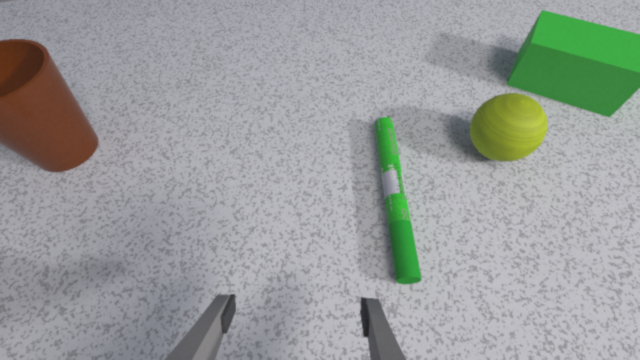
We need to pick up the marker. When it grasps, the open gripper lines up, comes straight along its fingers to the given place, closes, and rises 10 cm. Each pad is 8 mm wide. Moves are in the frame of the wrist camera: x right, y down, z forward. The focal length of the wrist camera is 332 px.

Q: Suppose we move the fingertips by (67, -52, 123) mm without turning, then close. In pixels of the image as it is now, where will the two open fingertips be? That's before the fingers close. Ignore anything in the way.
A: (361, 177) and (427, 179)

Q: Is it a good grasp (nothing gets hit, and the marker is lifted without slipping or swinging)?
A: Yes
